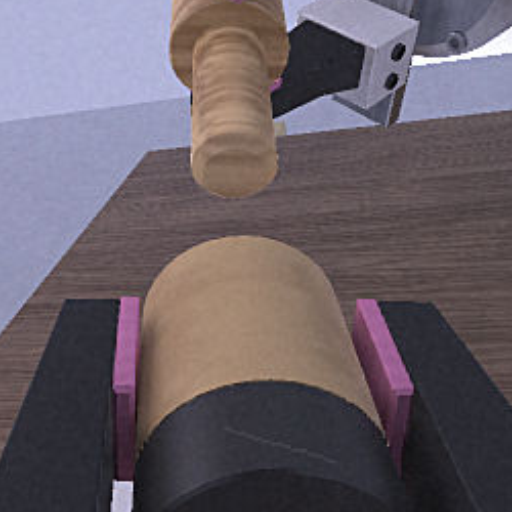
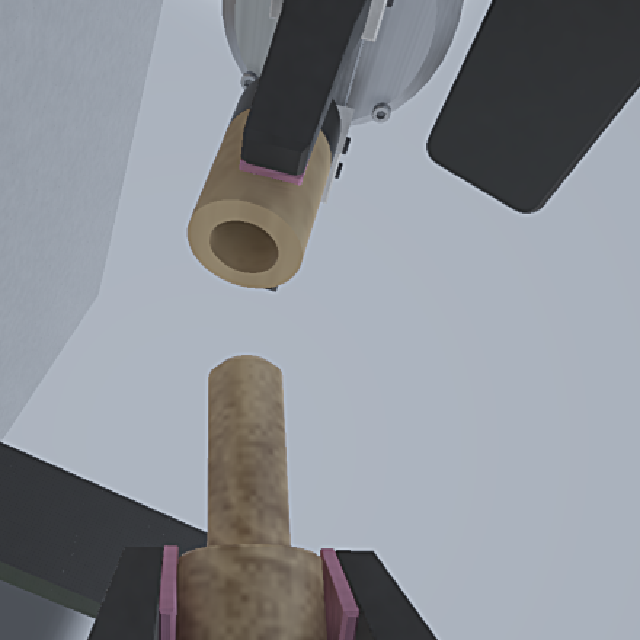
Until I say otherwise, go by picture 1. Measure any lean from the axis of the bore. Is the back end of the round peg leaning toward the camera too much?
Yes

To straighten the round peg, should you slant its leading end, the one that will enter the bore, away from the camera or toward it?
toward

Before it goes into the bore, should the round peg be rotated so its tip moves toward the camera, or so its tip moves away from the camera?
It should be rotated so its tip moves toward the camera.

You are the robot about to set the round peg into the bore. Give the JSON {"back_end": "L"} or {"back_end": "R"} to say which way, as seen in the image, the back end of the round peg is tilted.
{"back_end": "R"}

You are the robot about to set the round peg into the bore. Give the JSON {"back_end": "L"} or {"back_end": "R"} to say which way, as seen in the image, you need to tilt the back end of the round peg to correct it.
{"back_end": "L"}

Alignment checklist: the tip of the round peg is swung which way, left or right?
left

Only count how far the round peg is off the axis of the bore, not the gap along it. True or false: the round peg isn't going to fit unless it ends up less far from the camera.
False

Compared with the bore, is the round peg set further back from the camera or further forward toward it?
Further forward

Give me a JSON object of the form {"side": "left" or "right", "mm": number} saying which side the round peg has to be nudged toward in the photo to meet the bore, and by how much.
{"side": "left", "mm": 2.5}

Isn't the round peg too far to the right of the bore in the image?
Yes
